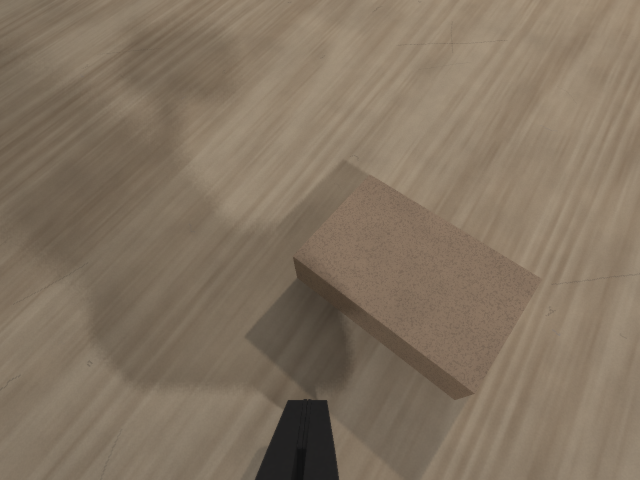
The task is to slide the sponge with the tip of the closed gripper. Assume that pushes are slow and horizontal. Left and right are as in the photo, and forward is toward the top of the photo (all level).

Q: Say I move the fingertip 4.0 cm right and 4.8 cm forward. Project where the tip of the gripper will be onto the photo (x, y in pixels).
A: (387, 308)

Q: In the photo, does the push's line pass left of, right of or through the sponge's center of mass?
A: Through it

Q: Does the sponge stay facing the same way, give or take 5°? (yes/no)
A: yes

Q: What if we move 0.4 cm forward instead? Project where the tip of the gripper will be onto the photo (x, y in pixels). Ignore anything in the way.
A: (307, 405)

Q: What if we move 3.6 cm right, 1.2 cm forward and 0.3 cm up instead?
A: (387, 384)

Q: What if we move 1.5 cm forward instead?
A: (308, 377)
